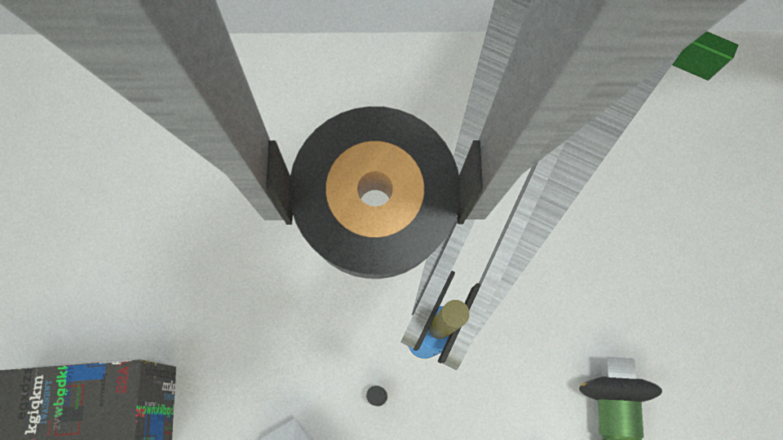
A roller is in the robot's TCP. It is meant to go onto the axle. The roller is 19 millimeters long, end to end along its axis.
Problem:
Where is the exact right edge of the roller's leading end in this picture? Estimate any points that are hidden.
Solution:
(448,205)
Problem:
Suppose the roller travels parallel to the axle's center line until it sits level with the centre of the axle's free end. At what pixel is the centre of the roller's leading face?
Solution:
(375,208)
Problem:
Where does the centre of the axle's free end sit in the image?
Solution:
(455,313)
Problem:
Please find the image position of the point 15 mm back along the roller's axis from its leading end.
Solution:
(375,192)
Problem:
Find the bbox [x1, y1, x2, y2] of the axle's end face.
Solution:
[441, 299, 469, 327]
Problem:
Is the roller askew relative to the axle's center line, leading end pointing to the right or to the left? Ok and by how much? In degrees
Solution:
0 degrees
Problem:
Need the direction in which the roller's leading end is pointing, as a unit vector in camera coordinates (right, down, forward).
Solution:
[-0.03, 0.14, 0.99]
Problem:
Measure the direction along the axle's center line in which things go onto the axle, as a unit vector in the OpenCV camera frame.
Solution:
[-0.03, 0.26, 0.96]
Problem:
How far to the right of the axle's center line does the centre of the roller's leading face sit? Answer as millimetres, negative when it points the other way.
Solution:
-18
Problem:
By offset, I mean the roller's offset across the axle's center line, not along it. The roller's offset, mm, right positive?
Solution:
-18 mm
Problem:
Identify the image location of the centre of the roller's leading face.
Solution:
(375,205)
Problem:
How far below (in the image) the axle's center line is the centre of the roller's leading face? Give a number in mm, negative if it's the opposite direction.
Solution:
-25
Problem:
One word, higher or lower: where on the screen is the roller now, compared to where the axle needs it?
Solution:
higher
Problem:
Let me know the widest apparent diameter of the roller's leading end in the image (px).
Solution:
148 px
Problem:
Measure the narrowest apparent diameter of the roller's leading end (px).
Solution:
144 px
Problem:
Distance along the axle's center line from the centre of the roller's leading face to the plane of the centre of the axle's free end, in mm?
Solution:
Can't tell exactly from nearly end-on: probably 0 to 9 mm. A look from the side would settle it.
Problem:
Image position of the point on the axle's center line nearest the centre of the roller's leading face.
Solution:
(457,312)
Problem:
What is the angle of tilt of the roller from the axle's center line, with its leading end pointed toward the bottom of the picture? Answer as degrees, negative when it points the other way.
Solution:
-7
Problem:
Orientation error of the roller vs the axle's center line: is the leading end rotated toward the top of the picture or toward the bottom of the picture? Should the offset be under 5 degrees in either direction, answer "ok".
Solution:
up
